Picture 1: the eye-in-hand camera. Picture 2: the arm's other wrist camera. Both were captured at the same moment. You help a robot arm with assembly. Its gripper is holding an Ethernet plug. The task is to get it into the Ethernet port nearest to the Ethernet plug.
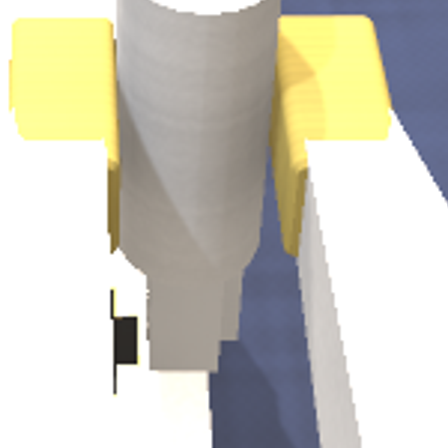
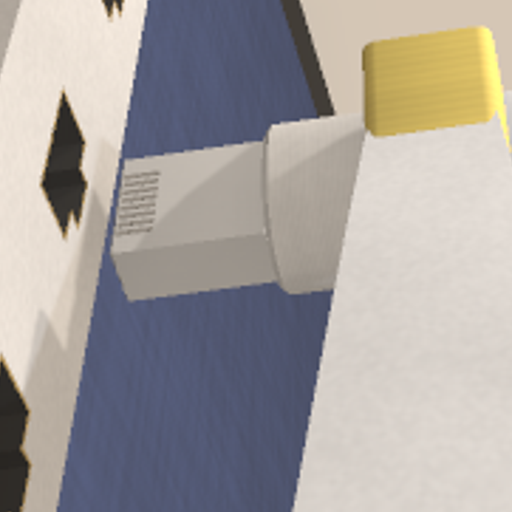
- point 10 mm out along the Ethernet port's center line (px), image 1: (78, 277)
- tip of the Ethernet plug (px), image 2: (124, 229)
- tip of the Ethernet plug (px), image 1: (179, 320)
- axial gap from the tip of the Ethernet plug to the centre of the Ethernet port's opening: 0.0030 m

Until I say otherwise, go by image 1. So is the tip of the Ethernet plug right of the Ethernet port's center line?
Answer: yes

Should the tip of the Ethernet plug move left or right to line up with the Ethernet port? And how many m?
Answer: left, 0.0098 m
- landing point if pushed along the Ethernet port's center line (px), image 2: (95, 234)
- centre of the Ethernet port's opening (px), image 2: (63, 162)
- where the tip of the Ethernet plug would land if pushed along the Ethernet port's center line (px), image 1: (179, 339)
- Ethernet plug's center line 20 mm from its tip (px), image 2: (327, 201)
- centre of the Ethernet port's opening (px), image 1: (81, 341)
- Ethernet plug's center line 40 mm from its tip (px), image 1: (196, 25)
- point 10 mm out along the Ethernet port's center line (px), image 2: (166, 146)

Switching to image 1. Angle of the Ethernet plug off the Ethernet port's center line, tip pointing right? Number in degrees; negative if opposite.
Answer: -2

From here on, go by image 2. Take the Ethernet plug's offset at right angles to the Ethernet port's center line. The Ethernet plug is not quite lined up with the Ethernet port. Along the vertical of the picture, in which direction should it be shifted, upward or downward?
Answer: Upward
